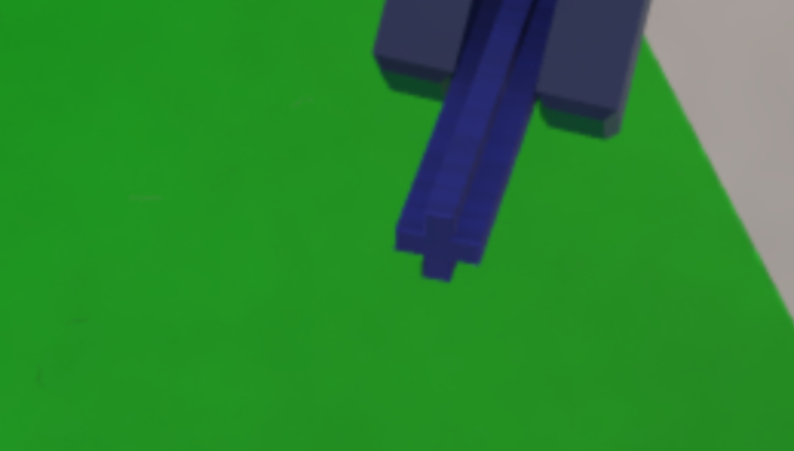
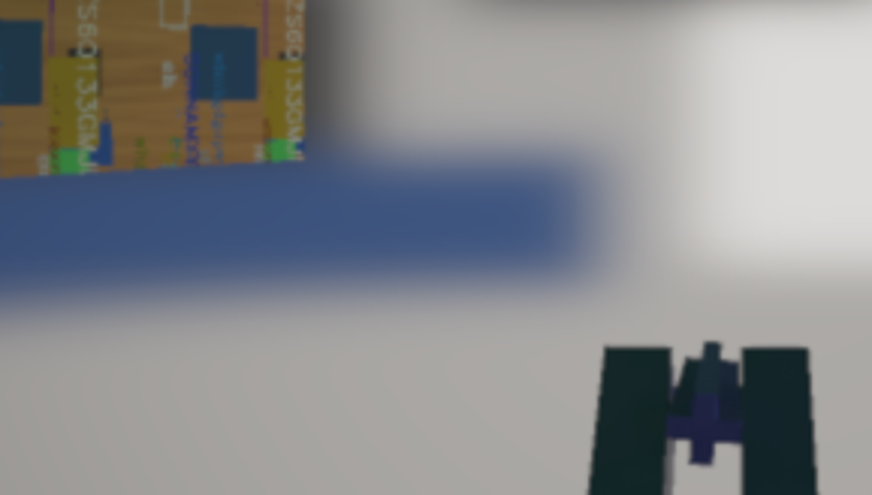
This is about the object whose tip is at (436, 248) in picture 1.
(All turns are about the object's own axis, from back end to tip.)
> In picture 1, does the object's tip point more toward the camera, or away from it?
toward
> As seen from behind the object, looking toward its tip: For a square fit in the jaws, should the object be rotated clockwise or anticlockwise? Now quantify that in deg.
anticlockwise, 4°
